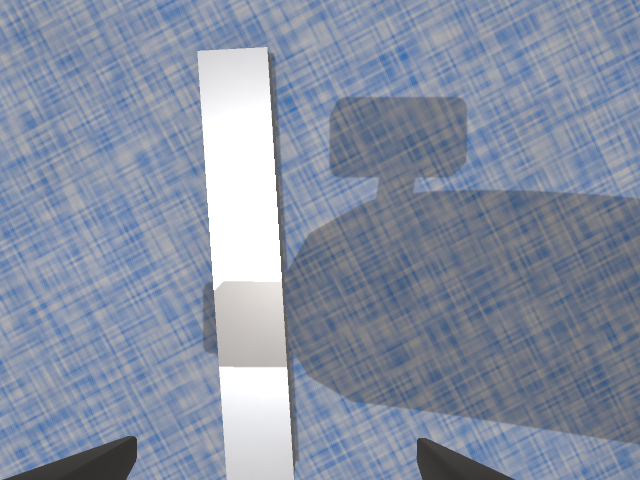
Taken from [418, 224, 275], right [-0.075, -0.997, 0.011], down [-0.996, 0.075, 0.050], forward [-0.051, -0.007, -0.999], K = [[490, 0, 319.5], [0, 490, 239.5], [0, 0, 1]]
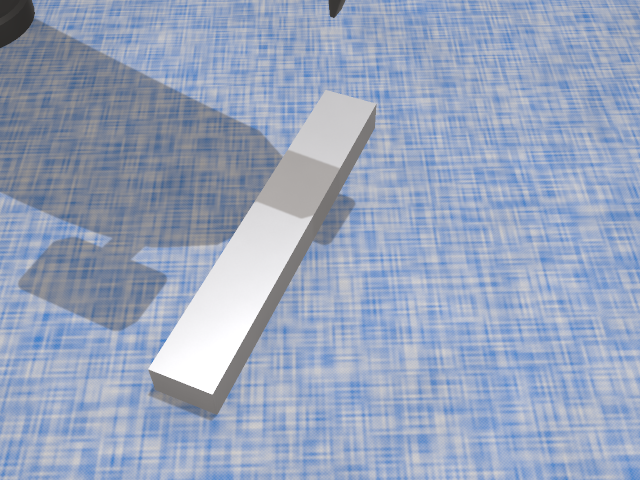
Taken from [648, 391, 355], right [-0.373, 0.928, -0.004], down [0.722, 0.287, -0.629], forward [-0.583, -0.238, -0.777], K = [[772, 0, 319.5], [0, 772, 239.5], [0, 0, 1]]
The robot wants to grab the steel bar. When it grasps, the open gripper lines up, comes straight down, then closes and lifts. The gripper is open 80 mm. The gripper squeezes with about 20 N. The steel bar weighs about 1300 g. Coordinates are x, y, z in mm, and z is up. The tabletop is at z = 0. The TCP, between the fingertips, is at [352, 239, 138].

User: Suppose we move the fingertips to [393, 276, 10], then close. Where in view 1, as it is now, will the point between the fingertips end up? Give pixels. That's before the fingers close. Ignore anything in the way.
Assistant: [221, 269]

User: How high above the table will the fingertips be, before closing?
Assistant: 10 mm

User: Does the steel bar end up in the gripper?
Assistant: Yes.
